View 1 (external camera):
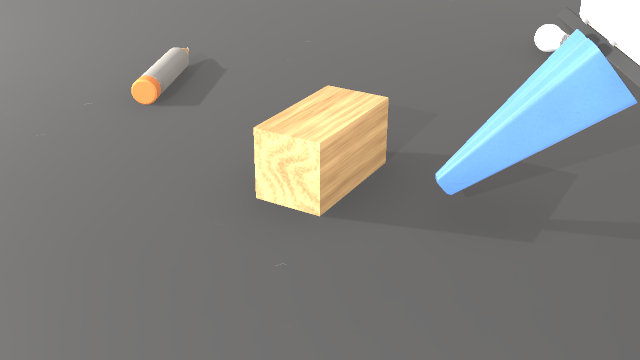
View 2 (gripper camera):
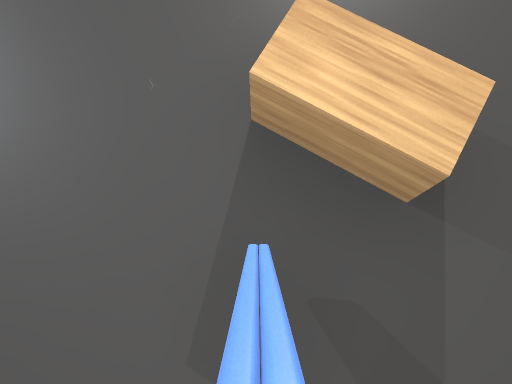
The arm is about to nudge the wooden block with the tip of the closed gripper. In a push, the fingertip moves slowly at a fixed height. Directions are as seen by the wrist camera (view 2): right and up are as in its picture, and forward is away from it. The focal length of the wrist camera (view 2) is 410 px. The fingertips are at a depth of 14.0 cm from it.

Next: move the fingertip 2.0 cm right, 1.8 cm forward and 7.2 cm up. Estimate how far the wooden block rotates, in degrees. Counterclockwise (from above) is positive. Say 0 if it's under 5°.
-38

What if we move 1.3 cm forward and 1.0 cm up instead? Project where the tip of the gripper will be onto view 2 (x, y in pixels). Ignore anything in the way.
(258, 220)

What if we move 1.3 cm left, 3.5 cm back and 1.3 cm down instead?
(206, 324)
